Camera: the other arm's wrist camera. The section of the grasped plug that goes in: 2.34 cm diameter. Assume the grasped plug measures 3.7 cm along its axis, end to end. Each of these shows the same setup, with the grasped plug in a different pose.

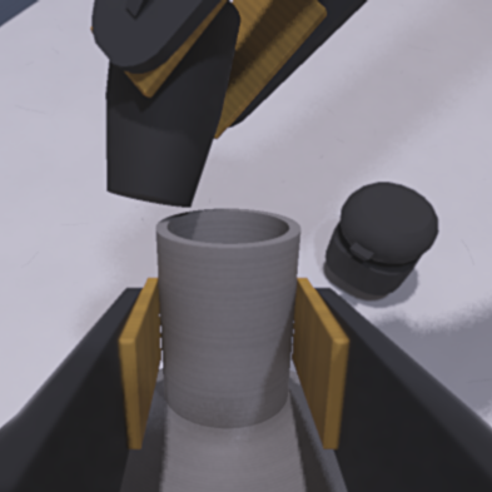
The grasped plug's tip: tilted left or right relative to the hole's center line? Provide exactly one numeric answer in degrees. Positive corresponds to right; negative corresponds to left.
-11
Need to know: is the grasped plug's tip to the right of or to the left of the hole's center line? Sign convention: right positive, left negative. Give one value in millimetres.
-15.7
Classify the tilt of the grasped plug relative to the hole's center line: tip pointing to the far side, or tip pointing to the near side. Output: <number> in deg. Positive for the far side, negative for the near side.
-18
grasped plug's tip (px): (149, 199)
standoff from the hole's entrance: 3.3 mm

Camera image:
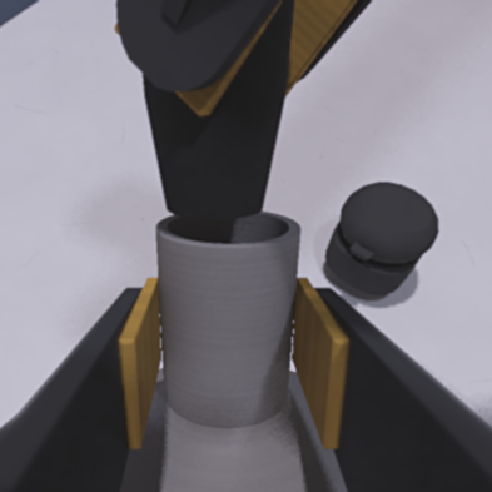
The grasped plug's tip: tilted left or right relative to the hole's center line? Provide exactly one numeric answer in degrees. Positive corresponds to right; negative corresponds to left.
0
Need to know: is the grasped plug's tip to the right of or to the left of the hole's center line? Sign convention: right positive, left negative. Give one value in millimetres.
-2.6
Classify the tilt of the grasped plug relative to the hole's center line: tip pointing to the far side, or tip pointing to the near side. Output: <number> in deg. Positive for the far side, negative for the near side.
0
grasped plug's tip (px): (214, 207)
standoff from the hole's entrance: 4.7 mm

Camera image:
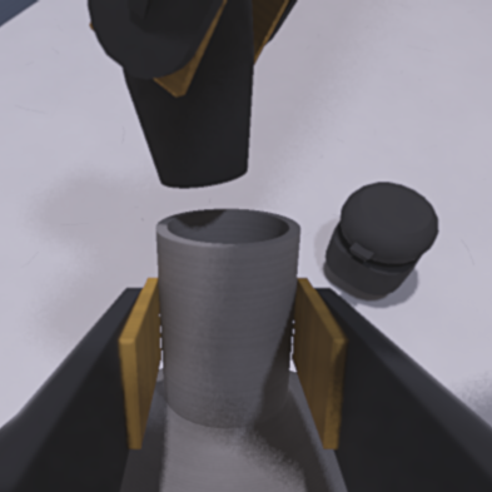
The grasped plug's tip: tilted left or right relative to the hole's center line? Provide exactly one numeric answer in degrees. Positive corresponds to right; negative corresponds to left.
7
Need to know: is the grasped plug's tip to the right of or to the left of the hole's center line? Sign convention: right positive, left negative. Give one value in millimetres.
-4.8
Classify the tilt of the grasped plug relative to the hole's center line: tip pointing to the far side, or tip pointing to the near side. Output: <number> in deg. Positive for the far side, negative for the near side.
5
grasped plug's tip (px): (203, 175)
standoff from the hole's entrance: 8.6 mm

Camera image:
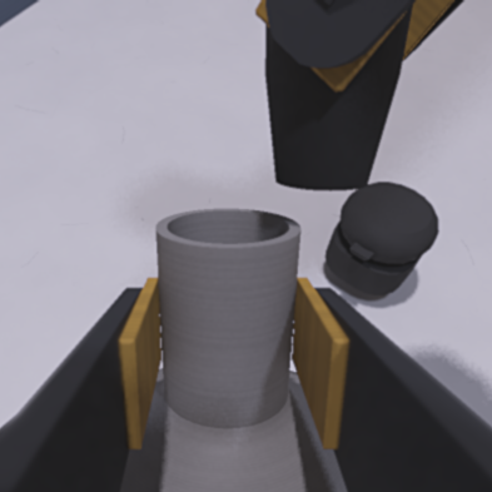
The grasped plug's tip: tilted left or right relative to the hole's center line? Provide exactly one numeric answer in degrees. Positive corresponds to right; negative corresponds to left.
0
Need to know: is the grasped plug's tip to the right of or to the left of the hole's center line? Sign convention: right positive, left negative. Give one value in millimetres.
17.5
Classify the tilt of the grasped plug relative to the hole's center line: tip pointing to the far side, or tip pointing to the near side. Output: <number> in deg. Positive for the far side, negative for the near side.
0
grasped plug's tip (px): (320, 181)
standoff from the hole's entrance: 7.7 mm

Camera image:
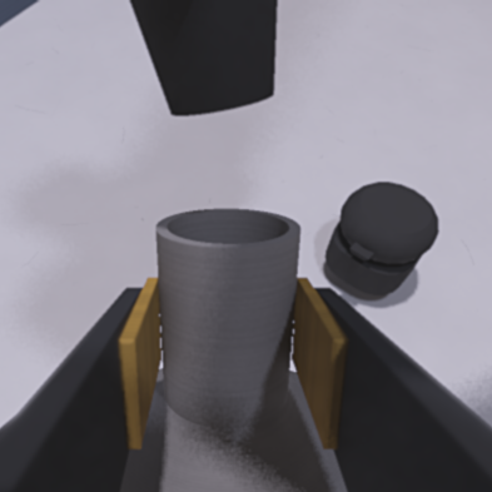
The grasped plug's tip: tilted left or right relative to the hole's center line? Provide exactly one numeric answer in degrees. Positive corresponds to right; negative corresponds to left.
10
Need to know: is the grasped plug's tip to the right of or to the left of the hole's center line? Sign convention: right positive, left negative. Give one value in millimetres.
-1.3
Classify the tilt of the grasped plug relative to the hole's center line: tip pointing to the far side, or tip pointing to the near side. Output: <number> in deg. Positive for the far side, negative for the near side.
5
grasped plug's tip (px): (221, 103)
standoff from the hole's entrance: 22.0 mm

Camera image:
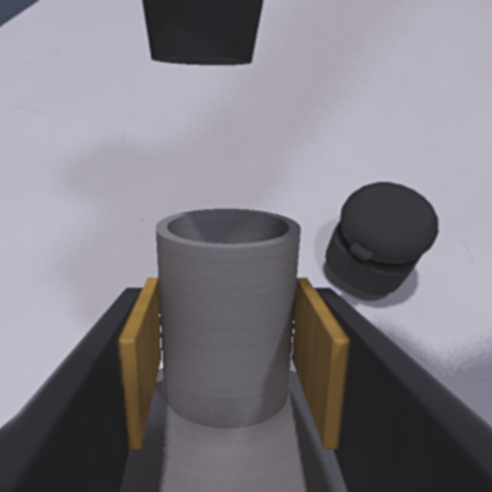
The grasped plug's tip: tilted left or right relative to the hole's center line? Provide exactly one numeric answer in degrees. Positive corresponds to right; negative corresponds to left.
-2
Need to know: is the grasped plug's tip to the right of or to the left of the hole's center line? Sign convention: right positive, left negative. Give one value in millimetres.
-4.9
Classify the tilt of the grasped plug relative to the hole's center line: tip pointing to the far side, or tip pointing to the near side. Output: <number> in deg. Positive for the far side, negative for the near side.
-3
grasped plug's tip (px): (201, 61)
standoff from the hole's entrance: 28.5 mm

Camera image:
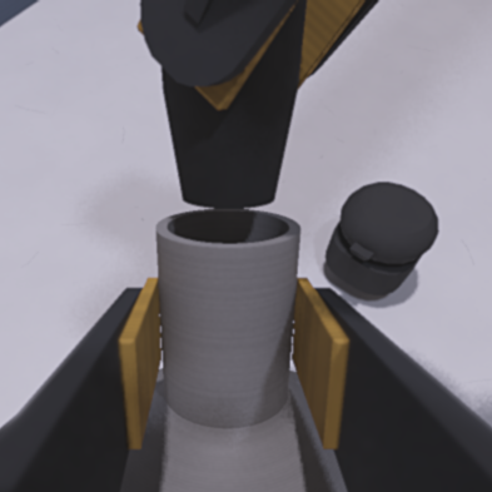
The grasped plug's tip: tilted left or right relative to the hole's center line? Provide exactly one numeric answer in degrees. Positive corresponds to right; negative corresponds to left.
0
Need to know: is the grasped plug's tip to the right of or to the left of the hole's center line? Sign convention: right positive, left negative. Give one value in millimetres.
0.0
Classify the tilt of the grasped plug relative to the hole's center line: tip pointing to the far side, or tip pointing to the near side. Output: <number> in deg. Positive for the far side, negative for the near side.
0
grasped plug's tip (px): (228, 198)
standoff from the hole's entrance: 5.3 mm

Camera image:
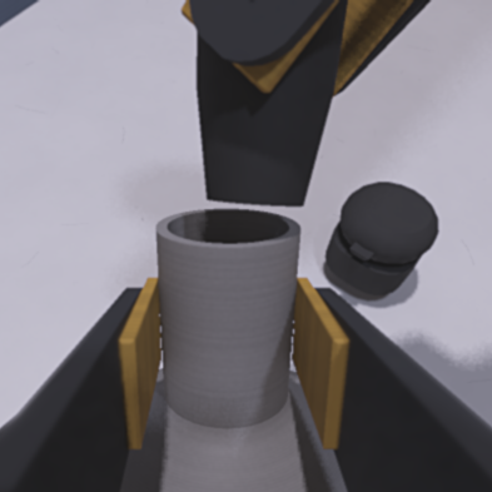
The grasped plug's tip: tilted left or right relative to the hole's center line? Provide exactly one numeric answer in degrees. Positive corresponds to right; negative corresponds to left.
-3
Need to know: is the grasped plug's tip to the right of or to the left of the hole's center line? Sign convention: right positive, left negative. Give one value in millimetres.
4.9
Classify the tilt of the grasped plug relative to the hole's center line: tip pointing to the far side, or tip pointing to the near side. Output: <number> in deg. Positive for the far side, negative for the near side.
-10
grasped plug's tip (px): (254, 202)
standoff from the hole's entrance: 5.5 mm
